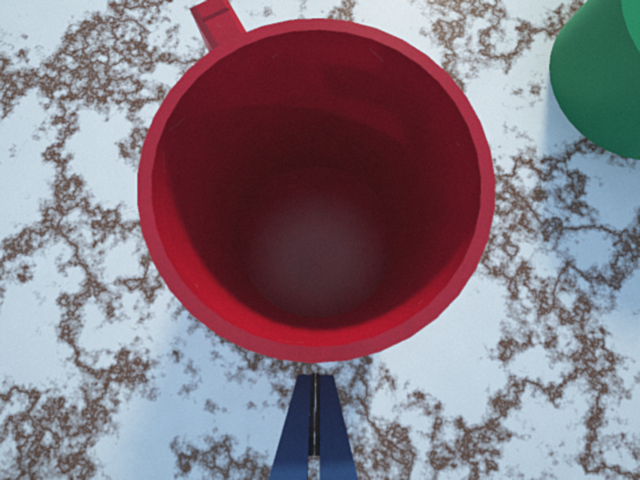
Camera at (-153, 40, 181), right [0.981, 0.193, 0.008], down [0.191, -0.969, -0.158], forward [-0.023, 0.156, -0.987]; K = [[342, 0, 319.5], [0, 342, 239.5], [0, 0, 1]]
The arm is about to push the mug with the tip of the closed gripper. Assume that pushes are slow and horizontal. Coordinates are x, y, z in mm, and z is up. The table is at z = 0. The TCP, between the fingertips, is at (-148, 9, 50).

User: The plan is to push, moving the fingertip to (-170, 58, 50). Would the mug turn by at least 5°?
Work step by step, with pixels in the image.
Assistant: The push goes from (315, 381) to (284, 240).
In the image, it goes mostly up.
The center of mass is at (310, 212). Projected to the push's height, it's at (309, 208).
The push's line passes left of the center of mass.
Pushing up, left of the center of mass, turns it clockwise.
Answer: Yes.

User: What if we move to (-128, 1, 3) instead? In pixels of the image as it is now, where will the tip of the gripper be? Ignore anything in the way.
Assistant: (353, 382)

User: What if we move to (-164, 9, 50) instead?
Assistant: (273, 372)

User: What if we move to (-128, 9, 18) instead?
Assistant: (360, 372)

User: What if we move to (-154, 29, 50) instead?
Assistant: (309, 324)

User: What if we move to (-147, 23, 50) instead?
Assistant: (326, 342)

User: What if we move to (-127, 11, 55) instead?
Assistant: (374, 390)

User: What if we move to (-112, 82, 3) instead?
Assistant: (410, 230)

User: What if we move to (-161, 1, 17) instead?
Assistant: (284, 375)
